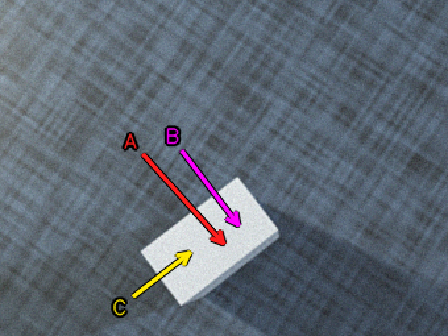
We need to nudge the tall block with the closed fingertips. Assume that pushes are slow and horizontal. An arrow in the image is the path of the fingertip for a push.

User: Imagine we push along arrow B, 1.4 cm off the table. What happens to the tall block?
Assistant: It slides, and turns clockwise by about 20° (seen from above).
